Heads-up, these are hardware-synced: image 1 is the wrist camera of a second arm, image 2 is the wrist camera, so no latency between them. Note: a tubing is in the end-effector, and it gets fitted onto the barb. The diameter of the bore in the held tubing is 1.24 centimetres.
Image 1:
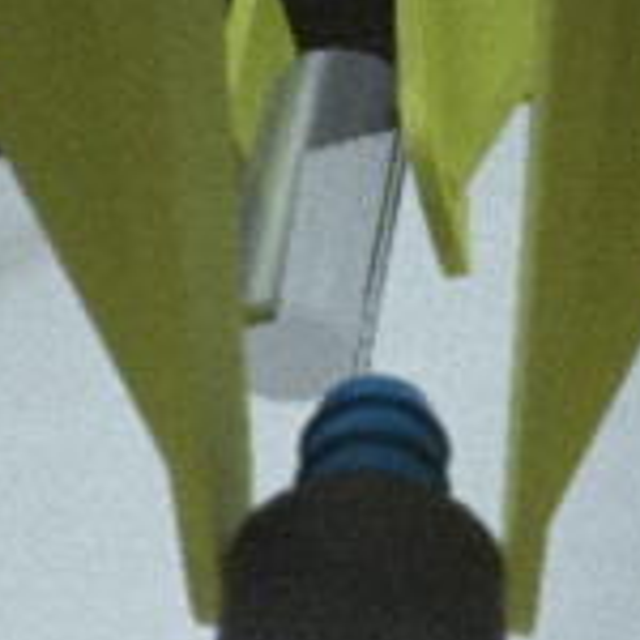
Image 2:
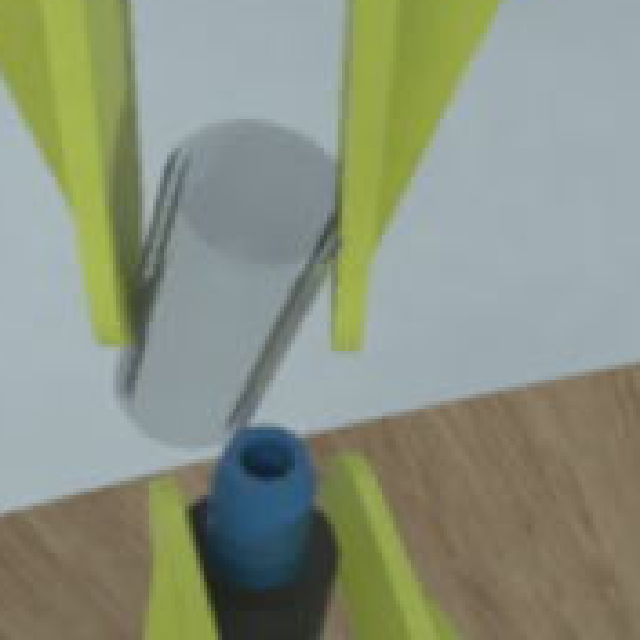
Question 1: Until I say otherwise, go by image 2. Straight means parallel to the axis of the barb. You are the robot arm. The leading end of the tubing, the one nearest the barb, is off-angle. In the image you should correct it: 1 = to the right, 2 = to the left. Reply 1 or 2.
1

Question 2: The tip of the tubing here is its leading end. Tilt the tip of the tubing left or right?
Right

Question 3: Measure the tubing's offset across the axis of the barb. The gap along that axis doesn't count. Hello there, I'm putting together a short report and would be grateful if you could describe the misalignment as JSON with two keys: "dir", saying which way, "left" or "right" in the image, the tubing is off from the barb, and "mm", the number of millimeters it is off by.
{"dir": "left", "mm": 8.6}

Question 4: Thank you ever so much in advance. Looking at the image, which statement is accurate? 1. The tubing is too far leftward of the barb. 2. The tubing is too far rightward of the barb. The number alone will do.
1

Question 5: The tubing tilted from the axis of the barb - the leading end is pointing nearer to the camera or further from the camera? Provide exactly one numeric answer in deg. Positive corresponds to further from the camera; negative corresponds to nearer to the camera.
+14
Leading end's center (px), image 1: [285, 356]
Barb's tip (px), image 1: [376, 419]
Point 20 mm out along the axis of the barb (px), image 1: [386, 286]
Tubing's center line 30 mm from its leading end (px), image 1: [336, 128]
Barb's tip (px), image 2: [266, 458]
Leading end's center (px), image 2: [187, 383]
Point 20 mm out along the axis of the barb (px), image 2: [281, 333]
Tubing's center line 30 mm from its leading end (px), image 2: [248, 223]
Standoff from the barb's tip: 11.8 mm
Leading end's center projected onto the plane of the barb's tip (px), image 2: [186, 453]
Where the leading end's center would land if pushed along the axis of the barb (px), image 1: [272, 440]
